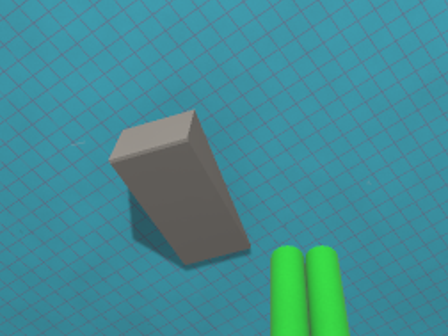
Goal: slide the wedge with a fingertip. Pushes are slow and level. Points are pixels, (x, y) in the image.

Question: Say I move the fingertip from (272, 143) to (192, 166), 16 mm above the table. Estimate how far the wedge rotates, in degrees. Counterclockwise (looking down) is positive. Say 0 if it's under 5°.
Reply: 14
